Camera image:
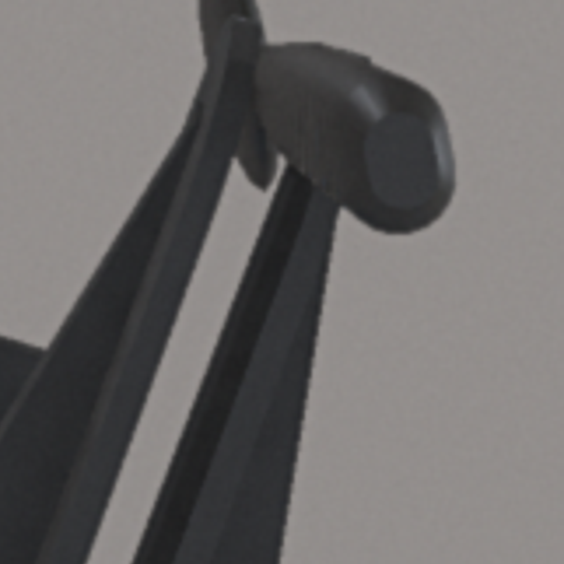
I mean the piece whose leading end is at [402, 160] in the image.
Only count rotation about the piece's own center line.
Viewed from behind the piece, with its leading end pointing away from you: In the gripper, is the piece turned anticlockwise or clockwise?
clockwise

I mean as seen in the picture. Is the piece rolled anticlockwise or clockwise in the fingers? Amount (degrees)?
28° anticlockwise

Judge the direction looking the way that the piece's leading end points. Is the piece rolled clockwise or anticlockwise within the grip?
clockwise
